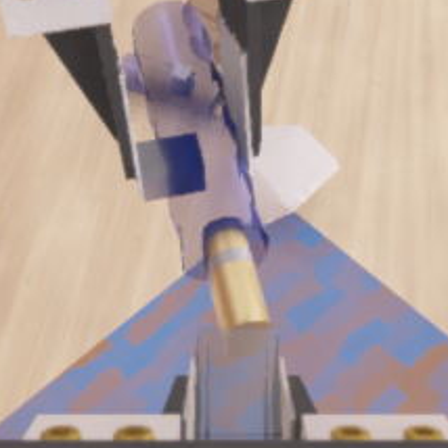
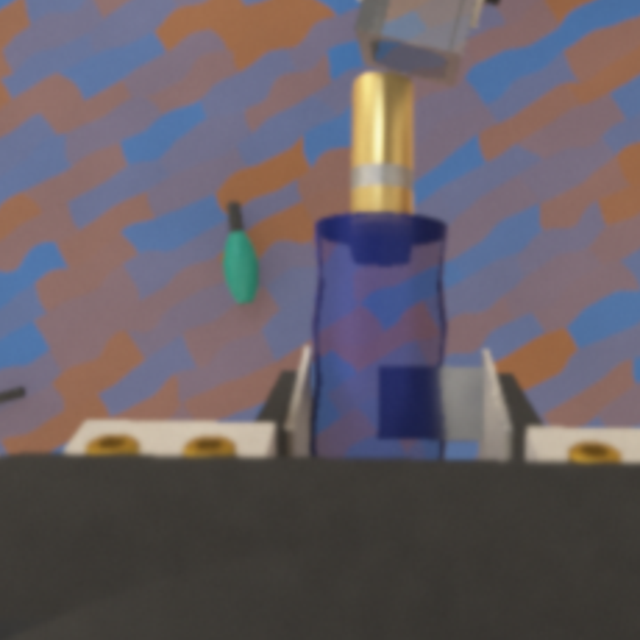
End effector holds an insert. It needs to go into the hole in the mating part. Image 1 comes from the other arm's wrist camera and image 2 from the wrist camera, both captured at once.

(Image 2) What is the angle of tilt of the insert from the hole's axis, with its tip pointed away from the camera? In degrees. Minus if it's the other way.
12

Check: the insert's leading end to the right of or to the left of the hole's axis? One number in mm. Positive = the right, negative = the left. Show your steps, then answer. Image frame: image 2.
Tip at (383, 96), hole at (408, 60)
Gap along the axis ≈ 5.6 mm
Pushed straight in, it lands at (393, 56)
Its miss has a component of 15.8 px to the left
Scale that way ≈ 7.39 px/mm
Offset = 15.8 / 7.39 = 2.1 mm
Answer: -2.1

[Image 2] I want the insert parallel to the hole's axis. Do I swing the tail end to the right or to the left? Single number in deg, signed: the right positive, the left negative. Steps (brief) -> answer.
Tip at (383, 96)
30 mm back along its center line: (379, 316)
If it were straight, that would be at (330, 311)
The difference has a component of 48.6 px to the right
At about 7.53 px/mm, that's 48.6 / 7.53 = 6.5 mm
Its tail end leans asin(6.5 / 30) = 13° that way, so its tip points to the left
Answer: -13

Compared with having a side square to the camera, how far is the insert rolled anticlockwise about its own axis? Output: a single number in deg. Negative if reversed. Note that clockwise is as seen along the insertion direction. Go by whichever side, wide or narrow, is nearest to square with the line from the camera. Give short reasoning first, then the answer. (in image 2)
Across its tip, its midline runs from (355, 96) to (411, 97)
Square to the camera, that would run from (355, 96) to (411, 97)
So it's rolled about 0°
Answer: 0
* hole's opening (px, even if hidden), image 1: (236, 365)
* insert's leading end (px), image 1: (247, 340)
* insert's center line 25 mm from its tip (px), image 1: (218, 227)
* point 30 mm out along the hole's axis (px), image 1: (235, 240)
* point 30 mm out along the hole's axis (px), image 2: (355, 275)
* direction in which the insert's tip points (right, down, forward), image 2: [0.02, -0.98, 0.19]
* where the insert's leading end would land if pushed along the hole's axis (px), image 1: (248, 365)
